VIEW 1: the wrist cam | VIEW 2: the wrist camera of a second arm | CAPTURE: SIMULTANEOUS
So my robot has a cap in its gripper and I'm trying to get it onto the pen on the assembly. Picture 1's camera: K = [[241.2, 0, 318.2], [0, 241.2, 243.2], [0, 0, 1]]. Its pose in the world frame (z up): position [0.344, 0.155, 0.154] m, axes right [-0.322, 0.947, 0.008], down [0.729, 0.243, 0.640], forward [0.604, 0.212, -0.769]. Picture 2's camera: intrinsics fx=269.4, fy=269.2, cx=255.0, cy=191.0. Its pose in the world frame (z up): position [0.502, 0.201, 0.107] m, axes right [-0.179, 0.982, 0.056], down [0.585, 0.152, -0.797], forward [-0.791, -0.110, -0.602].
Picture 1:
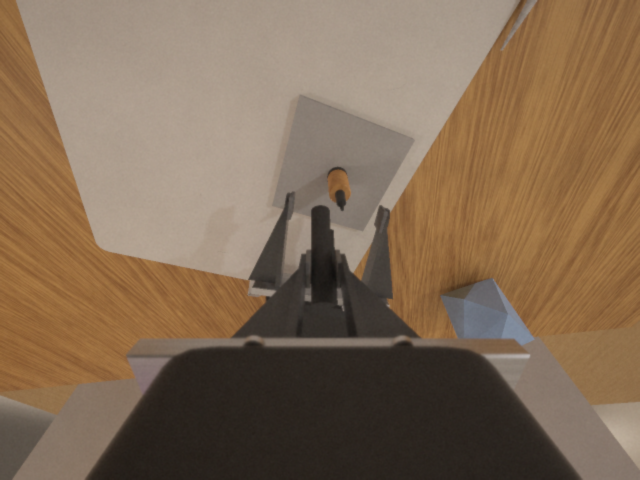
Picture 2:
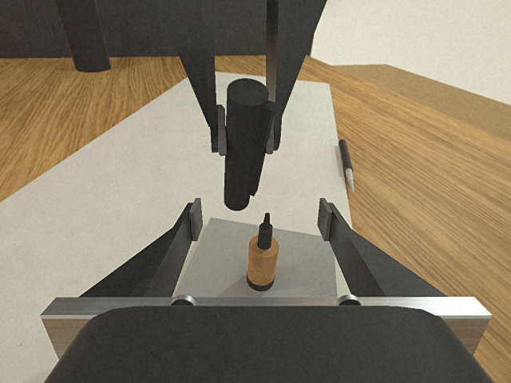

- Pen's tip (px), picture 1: (342,209)
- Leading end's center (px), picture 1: (320,210)
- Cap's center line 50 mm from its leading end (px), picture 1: (322,294)
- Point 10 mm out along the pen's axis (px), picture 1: (343,219)
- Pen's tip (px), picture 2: (267,214)
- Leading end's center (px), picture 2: (236,200)
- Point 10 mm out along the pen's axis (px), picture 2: (269,196)
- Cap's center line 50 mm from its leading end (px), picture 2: (246,108)
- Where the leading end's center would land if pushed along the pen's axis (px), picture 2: (236,211)
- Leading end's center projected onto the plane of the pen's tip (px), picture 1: (320,205)

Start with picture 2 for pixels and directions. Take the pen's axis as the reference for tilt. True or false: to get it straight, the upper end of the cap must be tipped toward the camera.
False

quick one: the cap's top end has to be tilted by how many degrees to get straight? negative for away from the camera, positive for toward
-20°

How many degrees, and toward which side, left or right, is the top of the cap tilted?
4 degrees, right

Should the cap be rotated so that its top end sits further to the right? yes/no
no
